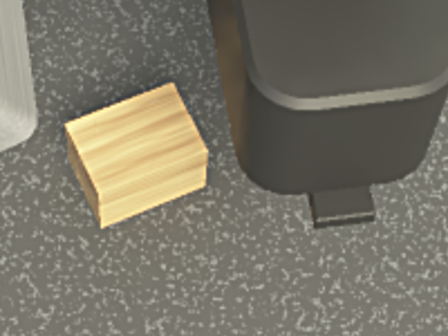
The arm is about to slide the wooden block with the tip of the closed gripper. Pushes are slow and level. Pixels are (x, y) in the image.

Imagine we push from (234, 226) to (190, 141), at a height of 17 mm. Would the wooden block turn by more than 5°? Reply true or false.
true
